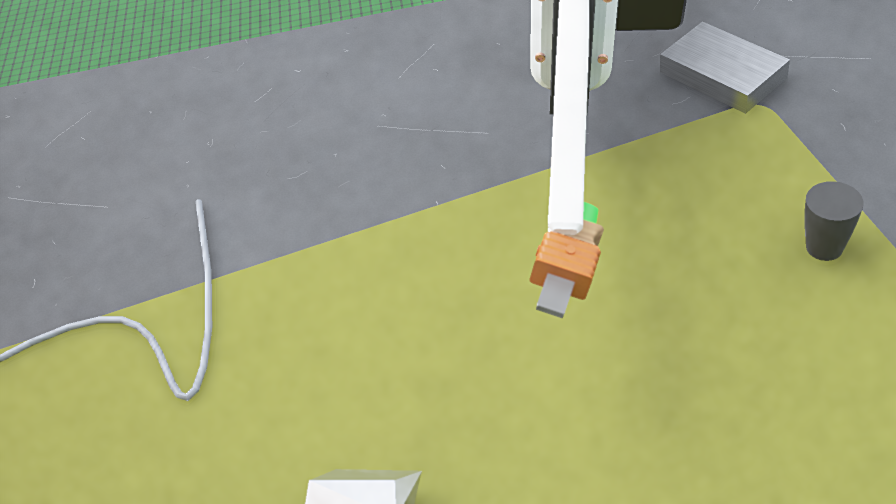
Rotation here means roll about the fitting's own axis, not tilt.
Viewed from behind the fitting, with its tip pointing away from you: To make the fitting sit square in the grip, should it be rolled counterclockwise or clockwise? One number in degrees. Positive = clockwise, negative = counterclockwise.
+9.6

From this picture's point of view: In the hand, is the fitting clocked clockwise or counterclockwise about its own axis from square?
Clockwise
